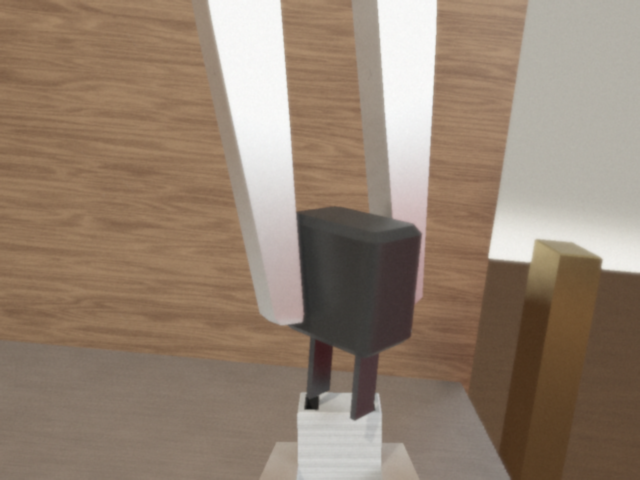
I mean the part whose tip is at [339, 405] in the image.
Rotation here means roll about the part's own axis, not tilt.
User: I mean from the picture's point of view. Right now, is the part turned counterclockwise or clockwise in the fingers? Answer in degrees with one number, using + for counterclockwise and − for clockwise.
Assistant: 23

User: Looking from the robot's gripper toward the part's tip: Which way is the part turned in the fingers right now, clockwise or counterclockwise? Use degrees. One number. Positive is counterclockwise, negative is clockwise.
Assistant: 23

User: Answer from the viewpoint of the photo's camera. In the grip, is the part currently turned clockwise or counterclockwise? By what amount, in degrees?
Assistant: 23° counterclockwise

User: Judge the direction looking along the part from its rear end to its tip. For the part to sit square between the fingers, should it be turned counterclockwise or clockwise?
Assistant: Clockwise
